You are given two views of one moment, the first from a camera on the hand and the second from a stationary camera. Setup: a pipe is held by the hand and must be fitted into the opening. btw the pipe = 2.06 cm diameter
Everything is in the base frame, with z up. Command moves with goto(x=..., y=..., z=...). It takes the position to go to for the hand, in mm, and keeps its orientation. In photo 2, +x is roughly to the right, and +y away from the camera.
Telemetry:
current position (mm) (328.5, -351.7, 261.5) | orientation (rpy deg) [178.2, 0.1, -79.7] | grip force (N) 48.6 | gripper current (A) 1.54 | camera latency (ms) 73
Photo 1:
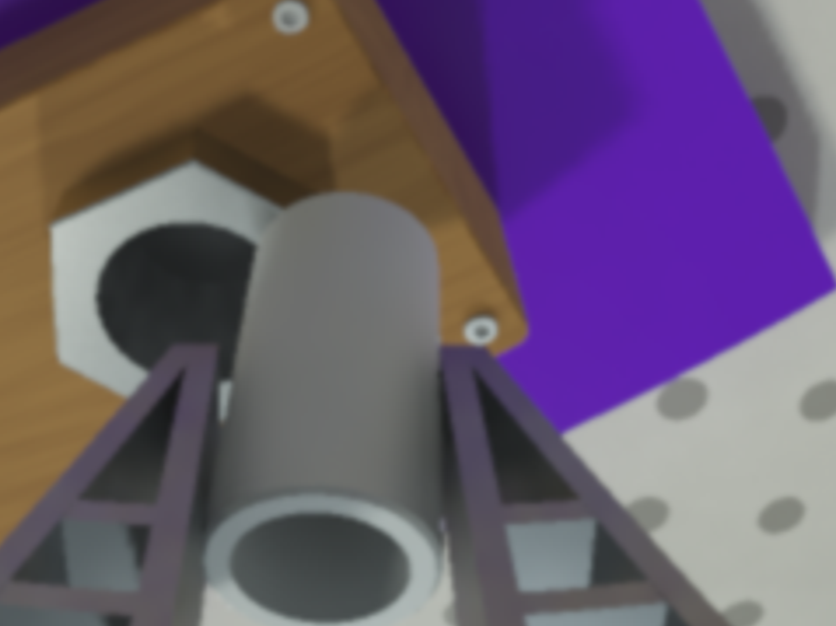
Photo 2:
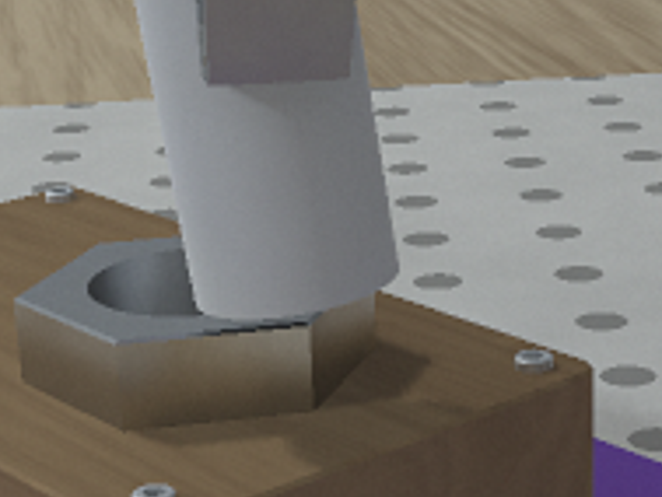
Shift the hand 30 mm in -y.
goto(x=328.5, y=-381.7, z=261.5)
